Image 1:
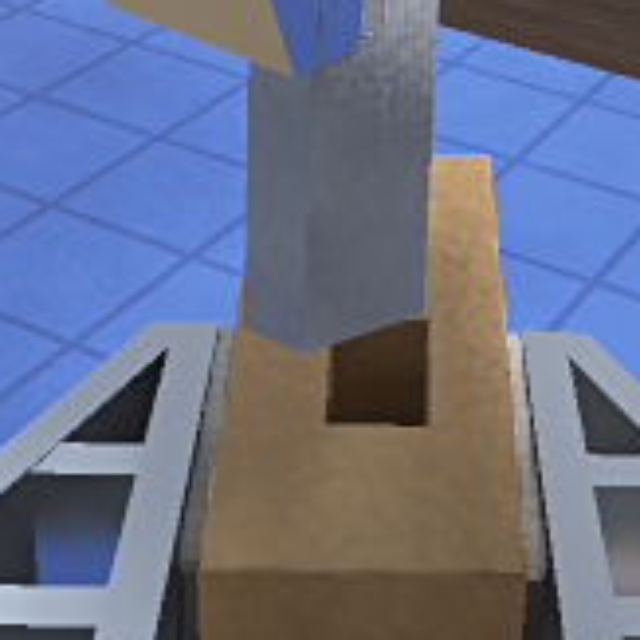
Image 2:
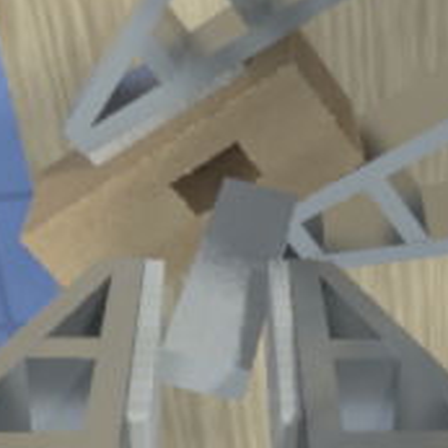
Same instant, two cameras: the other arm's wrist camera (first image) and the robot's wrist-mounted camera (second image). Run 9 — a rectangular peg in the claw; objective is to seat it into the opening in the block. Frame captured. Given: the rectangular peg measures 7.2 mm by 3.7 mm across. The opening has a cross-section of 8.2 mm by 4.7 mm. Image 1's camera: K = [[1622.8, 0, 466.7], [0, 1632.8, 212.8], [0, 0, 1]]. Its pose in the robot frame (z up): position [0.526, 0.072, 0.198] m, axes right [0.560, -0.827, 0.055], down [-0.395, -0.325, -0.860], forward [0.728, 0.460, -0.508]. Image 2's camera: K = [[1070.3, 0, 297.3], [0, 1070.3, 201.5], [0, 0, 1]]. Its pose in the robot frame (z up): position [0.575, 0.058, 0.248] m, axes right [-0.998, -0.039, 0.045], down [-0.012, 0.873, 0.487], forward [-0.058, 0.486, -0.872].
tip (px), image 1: (335, 321)
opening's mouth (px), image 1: (379, 367)
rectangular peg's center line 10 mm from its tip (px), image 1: (343, 94)
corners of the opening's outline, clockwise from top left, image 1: (332, 315), (428, 318), (430, 424), (325, 421)
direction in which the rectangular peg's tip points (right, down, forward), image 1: [-0.06, 0.95, 0.29]
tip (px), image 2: (258, 200)
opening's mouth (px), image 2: (217, 180)
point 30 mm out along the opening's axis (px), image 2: (214, 362)
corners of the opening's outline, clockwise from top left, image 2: (170, 184), (236, 141), (263, 176), (198, 217)
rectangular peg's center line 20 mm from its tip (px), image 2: (213, 343)
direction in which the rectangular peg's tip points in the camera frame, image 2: [0.16, -0.58, 0.80]
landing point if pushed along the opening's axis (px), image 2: (257, 176)
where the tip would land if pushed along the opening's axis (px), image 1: (333, 413)

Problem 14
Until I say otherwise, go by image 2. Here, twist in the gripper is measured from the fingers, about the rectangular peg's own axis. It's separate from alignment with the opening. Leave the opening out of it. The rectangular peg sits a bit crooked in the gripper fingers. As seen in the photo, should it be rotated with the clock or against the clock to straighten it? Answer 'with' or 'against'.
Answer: against

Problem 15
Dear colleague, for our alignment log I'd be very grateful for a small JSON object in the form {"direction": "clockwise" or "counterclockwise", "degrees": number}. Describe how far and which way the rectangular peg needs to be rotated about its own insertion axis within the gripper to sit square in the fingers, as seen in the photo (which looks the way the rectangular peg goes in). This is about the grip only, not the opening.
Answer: {"direction": "counterclockwise", "degrees": 7}

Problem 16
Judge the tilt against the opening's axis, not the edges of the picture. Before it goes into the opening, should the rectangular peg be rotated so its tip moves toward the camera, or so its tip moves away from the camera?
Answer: It should be rotated so its tip moves away from the camera.

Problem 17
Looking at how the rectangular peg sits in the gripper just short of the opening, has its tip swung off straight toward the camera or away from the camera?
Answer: Its tip has swung 8° toward the camera.

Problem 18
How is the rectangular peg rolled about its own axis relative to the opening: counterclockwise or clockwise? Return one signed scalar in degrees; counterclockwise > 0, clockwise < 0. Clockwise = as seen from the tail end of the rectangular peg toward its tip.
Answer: -45

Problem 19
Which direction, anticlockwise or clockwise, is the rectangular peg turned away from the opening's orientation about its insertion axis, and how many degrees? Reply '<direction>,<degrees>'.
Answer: clockwise,45

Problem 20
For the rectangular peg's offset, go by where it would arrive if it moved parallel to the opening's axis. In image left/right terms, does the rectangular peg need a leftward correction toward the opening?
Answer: Yes

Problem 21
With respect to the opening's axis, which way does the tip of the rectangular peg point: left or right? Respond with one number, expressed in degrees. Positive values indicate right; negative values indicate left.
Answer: 12

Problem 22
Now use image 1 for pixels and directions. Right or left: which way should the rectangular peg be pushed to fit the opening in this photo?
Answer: It should be pushed to the right.
